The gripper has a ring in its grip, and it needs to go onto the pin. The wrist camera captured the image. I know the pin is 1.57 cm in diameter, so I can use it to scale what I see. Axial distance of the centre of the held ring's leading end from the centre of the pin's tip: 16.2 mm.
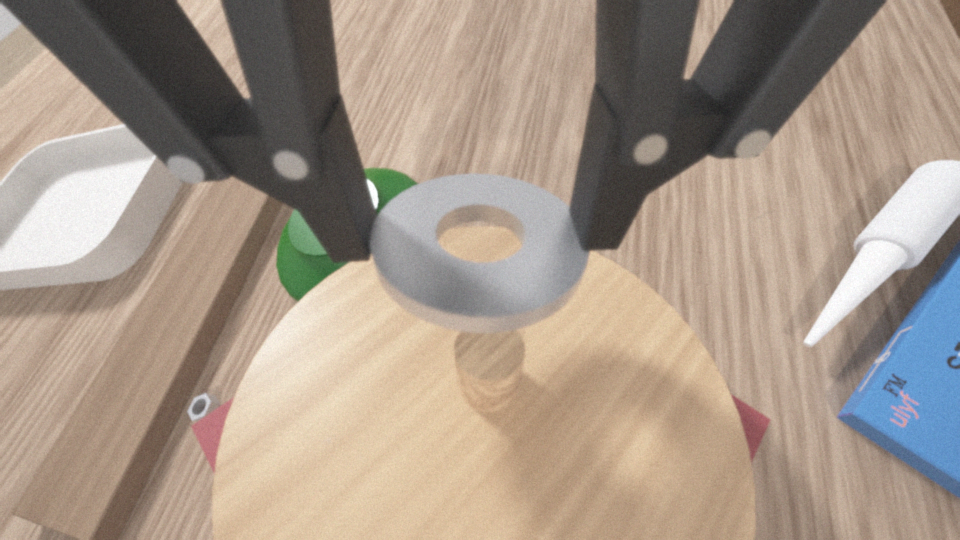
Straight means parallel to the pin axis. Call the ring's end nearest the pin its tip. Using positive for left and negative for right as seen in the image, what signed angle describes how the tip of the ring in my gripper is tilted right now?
2.4°
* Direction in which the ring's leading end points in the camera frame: [-0.04, 0.70, 0.71]
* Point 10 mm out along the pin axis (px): (490, 321)
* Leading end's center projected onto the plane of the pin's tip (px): (479, 296)
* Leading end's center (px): (479, 248)
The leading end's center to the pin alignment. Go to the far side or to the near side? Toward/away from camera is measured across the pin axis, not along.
Near side
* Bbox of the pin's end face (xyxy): [454, 318, 525, 380]
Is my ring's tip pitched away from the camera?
No.
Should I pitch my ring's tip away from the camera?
Yes.
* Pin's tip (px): (489, 347)
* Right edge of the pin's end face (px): (525, 348)
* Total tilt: 2.8°
